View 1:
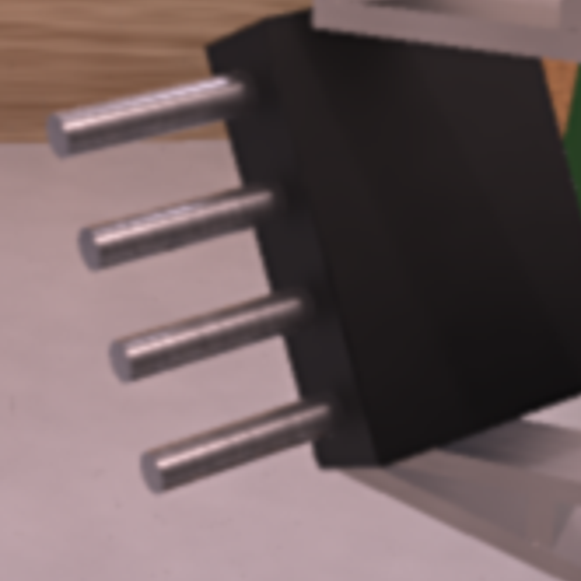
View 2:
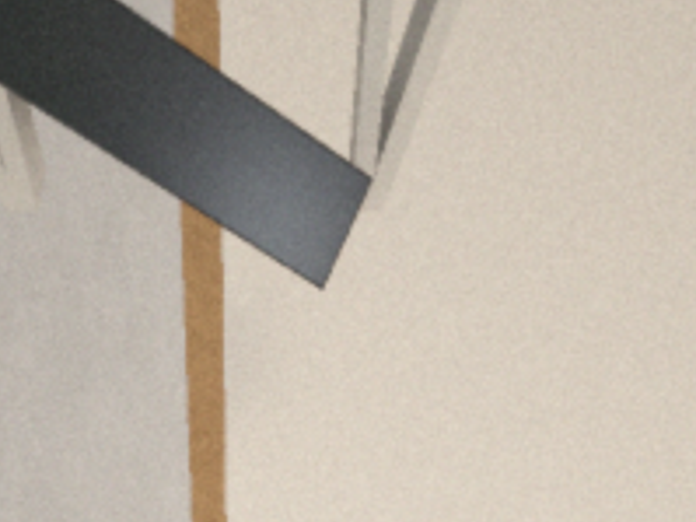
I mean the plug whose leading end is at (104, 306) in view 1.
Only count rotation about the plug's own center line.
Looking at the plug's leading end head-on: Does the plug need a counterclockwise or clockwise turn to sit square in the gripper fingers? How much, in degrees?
27.2 degrees clockwise
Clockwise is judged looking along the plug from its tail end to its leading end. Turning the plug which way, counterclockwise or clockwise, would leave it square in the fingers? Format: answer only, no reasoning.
Counterclockwise
